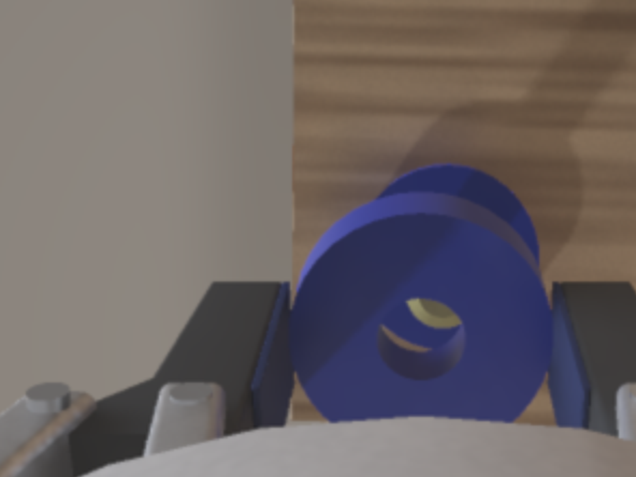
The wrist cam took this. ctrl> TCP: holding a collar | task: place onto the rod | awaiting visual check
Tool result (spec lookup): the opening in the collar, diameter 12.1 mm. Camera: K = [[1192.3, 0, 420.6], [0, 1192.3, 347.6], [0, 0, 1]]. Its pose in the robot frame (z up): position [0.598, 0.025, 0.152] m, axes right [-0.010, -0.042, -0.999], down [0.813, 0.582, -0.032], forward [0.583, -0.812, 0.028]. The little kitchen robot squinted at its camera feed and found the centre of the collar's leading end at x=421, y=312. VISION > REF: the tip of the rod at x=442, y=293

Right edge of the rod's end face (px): x=467, y=293
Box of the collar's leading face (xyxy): [296, 192, 546, 423]
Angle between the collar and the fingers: 0°
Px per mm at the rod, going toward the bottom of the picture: 6.3
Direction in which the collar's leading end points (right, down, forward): [0.00, -0.41, 0.91]
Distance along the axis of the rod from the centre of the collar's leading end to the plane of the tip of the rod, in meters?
Unclear from nearly end-on: roughly 0.0110 to 0.0300 m. A look from the side would help.
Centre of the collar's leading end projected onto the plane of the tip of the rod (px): x=424, y=296
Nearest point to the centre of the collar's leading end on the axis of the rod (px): x=440, y=309
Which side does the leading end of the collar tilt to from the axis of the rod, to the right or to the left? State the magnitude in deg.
Left, 2°
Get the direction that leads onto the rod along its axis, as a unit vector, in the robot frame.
[0.42, -0.91, 0.00]
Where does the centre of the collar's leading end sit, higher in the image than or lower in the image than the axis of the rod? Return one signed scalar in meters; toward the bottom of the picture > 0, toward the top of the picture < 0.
+0.0005
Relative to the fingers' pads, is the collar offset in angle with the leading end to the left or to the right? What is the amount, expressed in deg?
0°
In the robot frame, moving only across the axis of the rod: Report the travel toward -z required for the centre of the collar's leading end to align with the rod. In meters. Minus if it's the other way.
+0.0028
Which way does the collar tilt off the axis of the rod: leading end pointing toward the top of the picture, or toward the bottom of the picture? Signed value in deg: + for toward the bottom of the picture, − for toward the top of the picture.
-13
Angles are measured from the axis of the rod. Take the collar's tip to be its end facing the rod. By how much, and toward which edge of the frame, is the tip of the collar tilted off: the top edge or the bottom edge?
13° toward the top edge
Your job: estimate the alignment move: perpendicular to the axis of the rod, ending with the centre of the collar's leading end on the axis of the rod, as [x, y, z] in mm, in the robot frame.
[-0.5, -0.2, -2.8]
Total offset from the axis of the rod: 0.0029 m
